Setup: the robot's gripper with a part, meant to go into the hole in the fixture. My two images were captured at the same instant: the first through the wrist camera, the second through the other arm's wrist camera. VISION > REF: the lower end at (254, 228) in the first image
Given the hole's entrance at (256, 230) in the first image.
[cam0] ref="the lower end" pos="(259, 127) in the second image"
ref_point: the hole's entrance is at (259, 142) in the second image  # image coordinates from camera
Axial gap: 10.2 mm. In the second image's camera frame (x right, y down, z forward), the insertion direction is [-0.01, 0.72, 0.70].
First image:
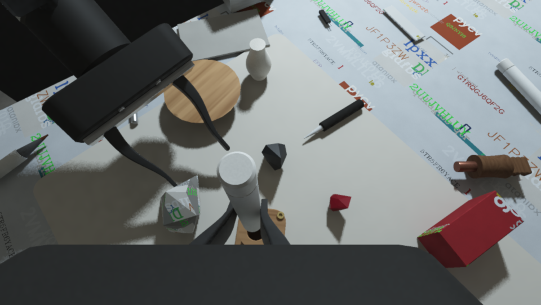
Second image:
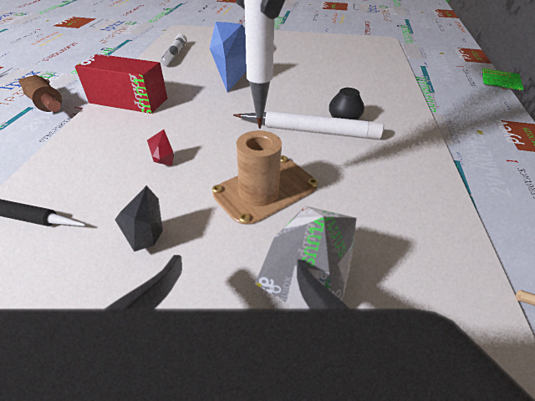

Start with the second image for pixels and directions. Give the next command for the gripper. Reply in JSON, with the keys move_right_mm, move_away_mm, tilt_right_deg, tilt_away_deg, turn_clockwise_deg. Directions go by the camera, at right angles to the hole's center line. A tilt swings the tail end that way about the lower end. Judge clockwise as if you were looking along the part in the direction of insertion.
{"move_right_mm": -0.4, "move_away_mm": 0.4, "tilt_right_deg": 0, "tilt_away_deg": 0, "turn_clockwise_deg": 0}
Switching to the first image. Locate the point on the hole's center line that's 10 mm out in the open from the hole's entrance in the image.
(255, 228)
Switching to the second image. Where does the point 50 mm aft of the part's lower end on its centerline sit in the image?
(259, 31)
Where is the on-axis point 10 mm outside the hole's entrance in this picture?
(259, 127)
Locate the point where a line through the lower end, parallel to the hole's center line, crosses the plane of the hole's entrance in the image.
(259, 143)
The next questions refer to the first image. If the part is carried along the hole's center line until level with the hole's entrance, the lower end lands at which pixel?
(255, 230)
